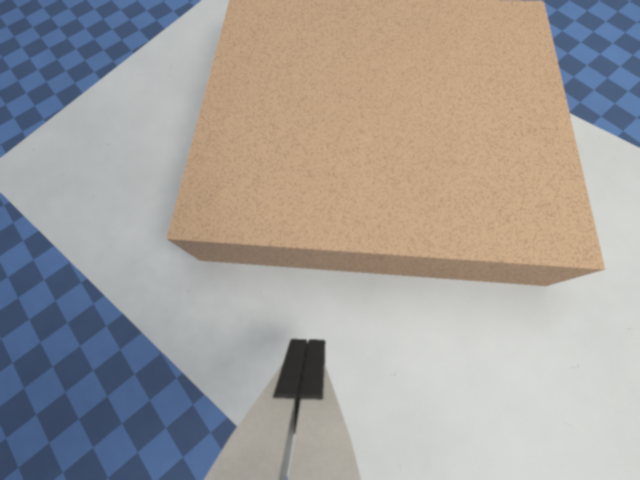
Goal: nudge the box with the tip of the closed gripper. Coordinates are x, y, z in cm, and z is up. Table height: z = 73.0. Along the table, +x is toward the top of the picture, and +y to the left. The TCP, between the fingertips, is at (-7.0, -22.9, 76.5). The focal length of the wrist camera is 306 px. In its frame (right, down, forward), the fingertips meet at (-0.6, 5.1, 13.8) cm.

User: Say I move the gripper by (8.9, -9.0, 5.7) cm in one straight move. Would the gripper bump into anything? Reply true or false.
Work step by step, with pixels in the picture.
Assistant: Path of the gripper's tip: (307, 353) to (545, 96)
Height above the table: 3.5 cm to 9.1 cm
Nothing is in the way.
Answer: false

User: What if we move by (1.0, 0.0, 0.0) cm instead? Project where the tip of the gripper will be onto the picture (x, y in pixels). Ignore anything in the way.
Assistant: (307, 329)

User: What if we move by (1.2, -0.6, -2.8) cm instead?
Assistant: (322, 328)

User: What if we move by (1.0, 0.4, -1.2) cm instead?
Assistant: (302, 331)
